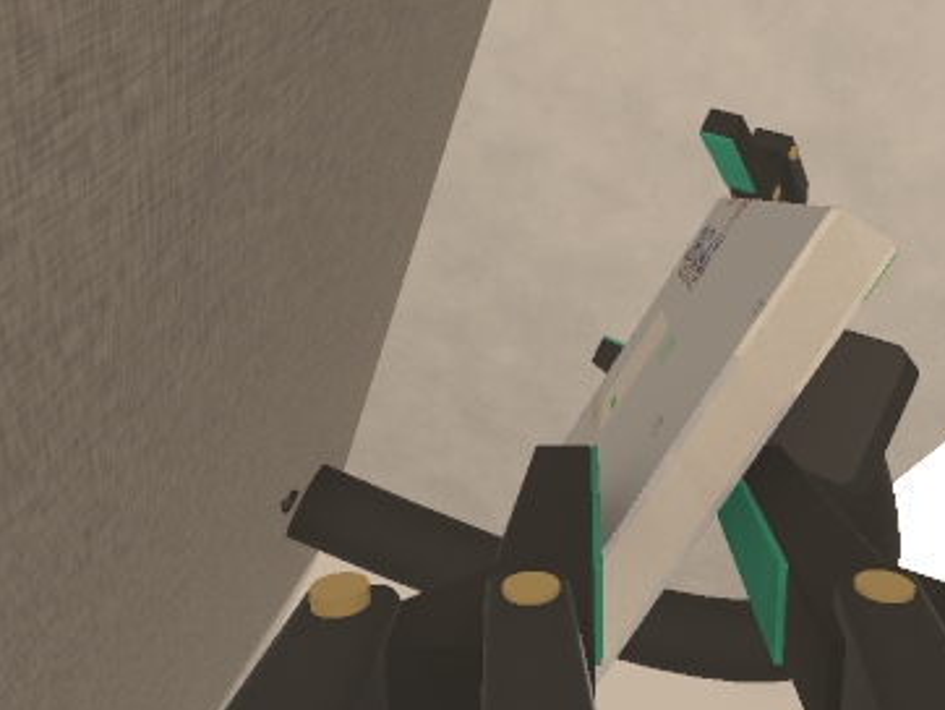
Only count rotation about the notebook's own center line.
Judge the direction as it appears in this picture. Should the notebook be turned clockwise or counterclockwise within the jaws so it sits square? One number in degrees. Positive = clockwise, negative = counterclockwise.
-31.5

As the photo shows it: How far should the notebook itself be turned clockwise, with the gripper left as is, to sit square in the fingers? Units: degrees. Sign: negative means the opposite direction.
-31.5
